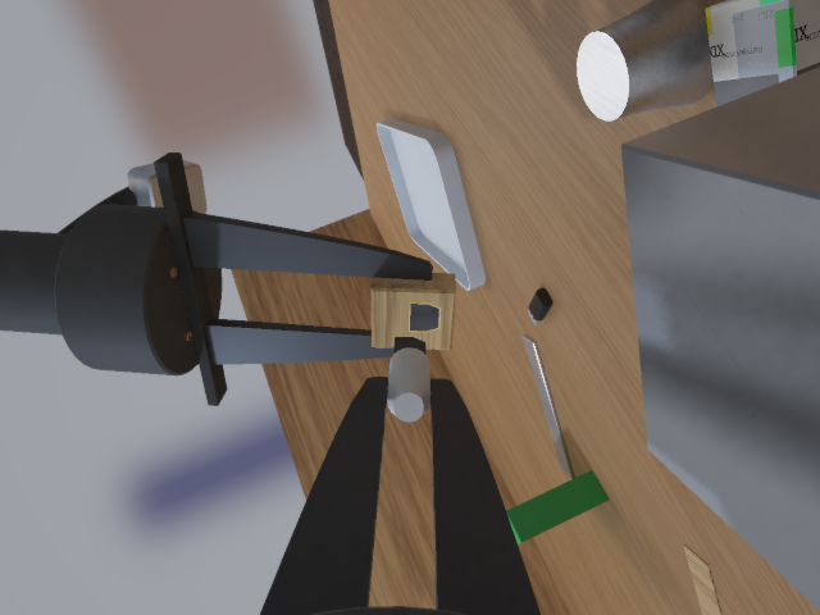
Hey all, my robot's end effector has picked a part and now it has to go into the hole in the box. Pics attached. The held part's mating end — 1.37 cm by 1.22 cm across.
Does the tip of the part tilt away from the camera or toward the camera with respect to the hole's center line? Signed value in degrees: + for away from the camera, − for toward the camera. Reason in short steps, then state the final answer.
Tip at [409, 352]
30 mm back along its center line: [409, 392]
If it were straight, that would be at [408, 402]
The difference has a component of 9.1 px toward the camera
At about 2.14 px/mm, that's 9.1 / 2.14 = 4.3 mm
Its tail end leans asin(4.3 / 30) = 8° that way, so its tip points away from the camera
Answer: 8

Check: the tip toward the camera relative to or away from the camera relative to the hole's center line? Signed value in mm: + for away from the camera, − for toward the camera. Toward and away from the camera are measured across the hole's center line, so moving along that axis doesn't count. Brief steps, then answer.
Tip at [409, 352], hole at [424, 317]
Gap along the axis ≈ 24.8 mm
Pushed straight in, it lands at [411, 318]
Its miss has a component of 0.5 px away from the camera
Scale that way ≈ 1.9 px/mm
Offset = 0.5 / 1.9 = 0.3 mm
Answer: 0.3

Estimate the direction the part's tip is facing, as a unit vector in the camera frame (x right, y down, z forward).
[0.01, -0.41, 0.91]
